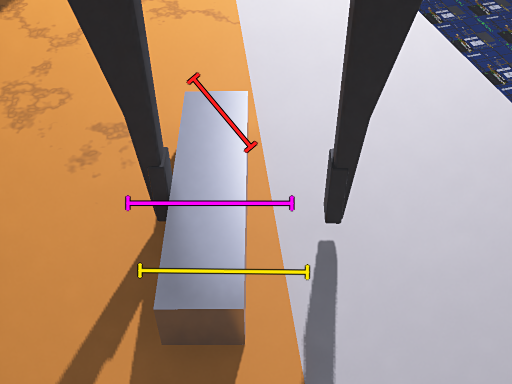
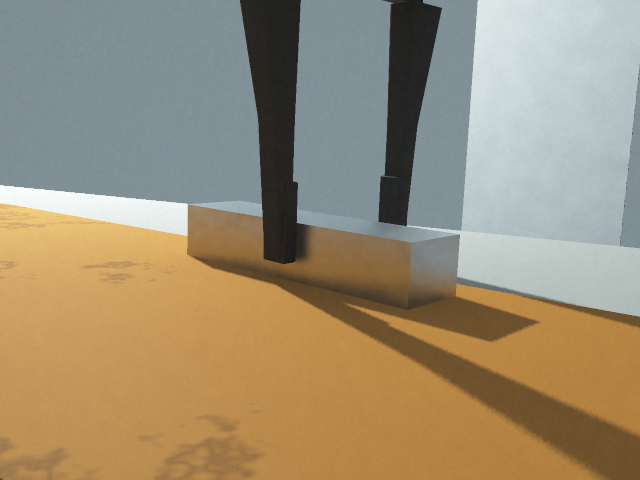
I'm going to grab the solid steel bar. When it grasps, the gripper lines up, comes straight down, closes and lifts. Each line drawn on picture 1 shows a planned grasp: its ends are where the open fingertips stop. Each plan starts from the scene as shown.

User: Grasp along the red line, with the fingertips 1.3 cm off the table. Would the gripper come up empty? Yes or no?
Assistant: Yes

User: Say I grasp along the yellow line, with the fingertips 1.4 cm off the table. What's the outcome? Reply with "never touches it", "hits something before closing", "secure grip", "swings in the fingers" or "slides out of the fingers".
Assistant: swings in the fingers
